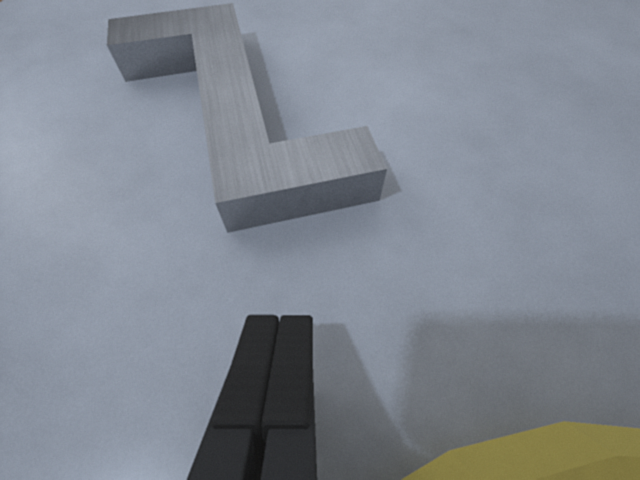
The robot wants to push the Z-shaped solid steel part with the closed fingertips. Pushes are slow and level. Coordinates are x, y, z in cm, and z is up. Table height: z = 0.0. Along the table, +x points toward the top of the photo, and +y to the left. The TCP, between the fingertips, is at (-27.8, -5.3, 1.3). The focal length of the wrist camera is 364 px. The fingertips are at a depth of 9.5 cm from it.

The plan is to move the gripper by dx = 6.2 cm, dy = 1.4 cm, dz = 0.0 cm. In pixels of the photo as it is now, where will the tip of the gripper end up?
(250, 162)

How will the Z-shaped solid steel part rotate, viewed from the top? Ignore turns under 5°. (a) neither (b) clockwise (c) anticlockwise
a
